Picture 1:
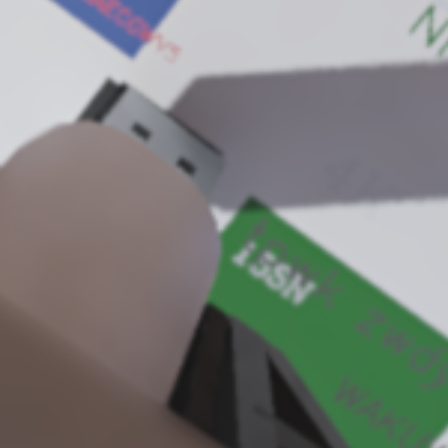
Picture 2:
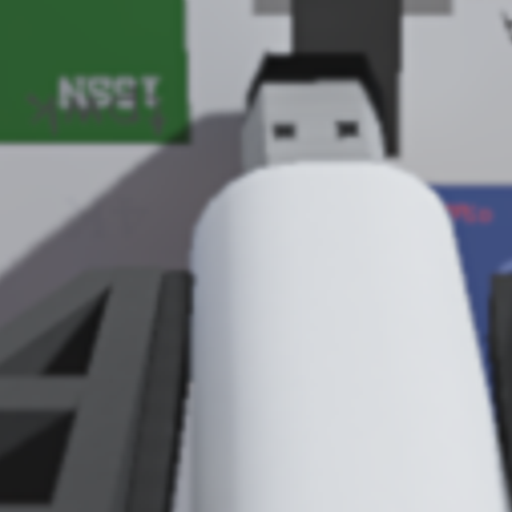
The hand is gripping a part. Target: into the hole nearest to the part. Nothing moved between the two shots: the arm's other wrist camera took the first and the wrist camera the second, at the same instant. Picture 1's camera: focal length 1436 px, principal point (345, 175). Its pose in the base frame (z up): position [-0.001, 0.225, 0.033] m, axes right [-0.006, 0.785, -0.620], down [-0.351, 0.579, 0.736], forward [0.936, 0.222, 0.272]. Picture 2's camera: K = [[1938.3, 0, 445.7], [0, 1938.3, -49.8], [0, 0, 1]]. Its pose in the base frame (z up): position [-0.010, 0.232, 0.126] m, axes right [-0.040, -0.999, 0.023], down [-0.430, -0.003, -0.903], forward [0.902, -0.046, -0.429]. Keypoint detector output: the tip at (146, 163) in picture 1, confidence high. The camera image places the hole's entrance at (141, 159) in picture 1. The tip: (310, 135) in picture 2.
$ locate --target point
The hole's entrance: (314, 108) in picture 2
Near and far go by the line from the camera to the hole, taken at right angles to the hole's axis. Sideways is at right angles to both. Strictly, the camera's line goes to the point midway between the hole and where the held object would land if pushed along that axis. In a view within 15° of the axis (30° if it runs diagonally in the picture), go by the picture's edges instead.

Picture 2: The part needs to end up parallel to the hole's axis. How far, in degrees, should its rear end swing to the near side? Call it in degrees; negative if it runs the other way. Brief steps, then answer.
Tip at (310, 135)
30 mm back along its center line: (345, 470)
If it were straight, that would be at (294, 477)
The difference has a component of 7.5 px to the near side
At about 17.38 px/mm, that's 7.5 / 17.38 = 0.4 mm
Its rear end leans asin(0.4 / 30) = 1° that way, so its tip points to the far side
Final answer: -1
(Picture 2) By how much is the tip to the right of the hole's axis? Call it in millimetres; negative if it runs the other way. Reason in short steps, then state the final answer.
Tip at (310, 135), hole at (314, 108)
Gap along the axis ≈ 2.0 mm
Pushed straight in, it lands at (311, 119)
Its miss has a component of 3.3 px left
Scale that way ≈ 16.68 px/mm
Offset = 3.3 / 16.68 = 0.2 mm
Final answer: -0.2
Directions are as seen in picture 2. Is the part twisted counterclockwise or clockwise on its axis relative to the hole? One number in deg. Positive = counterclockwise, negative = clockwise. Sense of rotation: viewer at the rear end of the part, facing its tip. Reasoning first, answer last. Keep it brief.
Across its tip, its midline runs from (242, 137) to (377, 133)
Matched to the hole, that would run from (242, 138) to (377, 133)
So it's rolled about 1° clockwise
Final answer: -1
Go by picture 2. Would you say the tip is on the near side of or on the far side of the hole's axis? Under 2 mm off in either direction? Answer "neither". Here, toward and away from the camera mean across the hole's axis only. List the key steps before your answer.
Picture 2: tip at (310, 135), hole at (314, 108)
Picture 1: tip at (146, 163), hole at (141, 159)
Let g be the gap along the axis, d the offset away from picture 2's camera, and s the offset to the right in picture 2
s ≈ -0.2 mm
In picture 2 it looks 1.6 mm out along the axis: 0.5 g + 0.86 d = 1.6
In picture 1 it looks 0.1 mm out along the axis: 0.36 g - 0.88 d - 0.3 s = 0.1
Solving: g = 1.9 mm, d = 0.7 mm
Final answer: neither
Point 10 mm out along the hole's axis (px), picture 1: (120, 214)
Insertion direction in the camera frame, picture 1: [-0.01, -0.35, 0.94]
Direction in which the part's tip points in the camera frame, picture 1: [0.06, -0.31, 0.95]
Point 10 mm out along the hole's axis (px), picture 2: (311, 199)
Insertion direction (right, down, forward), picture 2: [-0.04, -0.43, 0.90]
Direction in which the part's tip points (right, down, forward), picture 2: [-0.12, -0.42, 0.90]
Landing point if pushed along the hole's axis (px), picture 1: (150, 153)
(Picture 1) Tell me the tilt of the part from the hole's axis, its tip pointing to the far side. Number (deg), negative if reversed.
+1
